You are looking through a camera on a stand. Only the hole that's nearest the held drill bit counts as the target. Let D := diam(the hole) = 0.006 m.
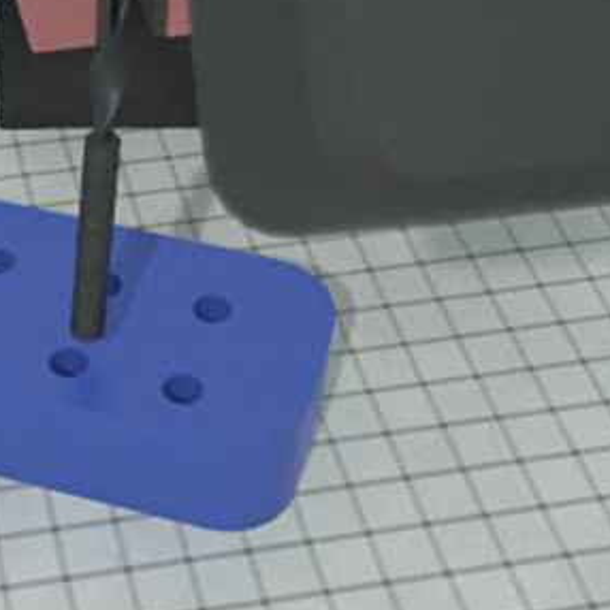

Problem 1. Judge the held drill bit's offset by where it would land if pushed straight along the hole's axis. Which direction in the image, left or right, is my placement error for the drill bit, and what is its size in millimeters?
Right, 2.7 mm
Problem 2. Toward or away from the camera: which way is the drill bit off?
Away from the camera
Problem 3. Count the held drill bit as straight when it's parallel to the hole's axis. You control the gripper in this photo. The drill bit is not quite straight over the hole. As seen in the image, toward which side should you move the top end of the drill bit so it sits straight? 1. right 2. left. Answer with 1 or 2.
2
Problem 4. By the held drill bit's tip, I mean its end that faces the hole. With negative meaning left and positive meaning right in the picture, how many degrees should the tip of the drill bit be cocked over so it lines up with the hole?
3°
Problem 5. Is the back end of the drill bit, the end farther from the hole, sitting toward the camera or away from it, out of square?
Away from it
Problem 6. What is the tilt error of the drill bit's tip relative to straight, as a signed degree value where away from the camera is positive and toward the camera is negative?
-16°
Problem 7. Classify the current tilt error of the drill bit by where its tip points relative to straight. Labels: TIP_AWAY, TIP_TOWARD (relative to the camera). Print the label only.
TIP_TOWARD
